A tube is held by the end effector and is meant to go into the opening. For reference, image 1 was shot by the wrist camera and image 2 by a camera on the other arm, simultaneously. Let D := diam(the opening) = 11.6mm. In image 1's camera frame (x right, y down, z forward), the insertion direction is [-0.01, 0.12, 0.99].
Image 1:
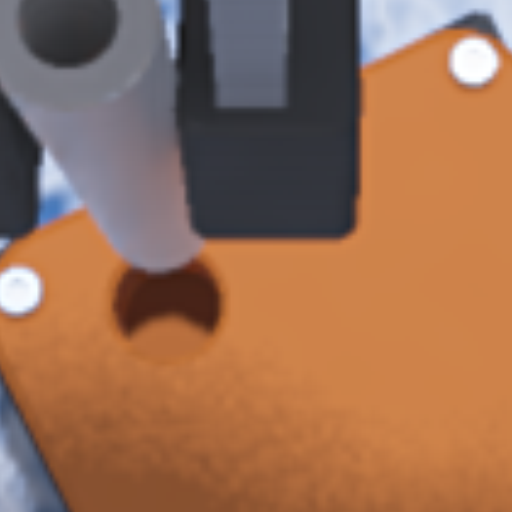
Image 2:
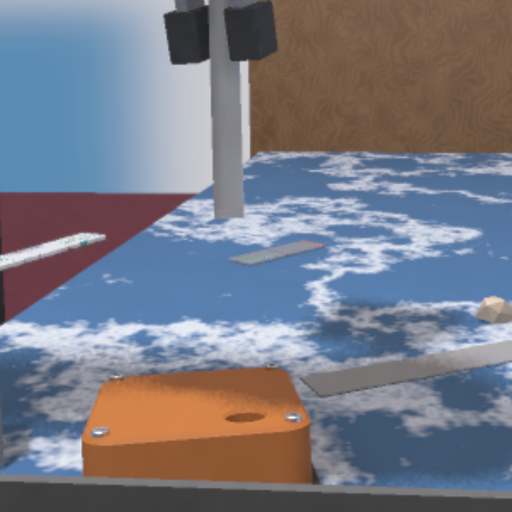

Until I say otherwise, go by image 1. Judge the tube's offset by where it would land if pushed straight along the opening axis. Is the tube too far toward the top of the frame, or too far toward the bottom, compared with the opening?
Too far toward the top
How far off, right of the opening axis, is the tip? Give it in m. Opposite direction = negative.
0.0027
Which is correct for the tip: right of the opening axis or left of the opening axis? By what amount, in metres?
Right, 0.0027 m
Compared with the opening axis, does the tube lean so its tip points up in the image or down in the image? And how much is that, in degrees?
Up, 1°
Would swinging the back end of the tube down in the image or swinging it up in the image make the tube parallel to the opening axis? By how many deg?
Up, 1°
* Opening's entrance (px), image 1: x=166, y=303
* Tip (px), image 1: x=158, y=216
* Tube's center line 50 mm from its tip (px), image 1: x=113, y=118
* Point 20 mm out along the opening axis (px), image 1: x=154, y=282
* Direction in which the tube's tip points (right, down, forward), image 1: [-0.02, 0.10, 0.99]
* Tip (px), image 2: x=229, y=217
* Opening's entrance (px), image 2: x=244, y=415
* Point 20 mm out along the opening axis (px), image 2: x=242, y=347
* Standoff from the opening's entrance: 0.0586 m
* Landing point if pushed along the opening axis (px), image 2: x=234, y=416
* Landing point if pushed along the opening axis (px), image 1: x=192, y=293
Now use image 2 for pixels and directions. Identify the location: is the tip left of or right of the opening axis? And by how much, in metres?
Left, 0.0029 m
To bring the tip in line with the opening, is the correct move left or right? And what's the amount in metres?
Right, 0.0029 m
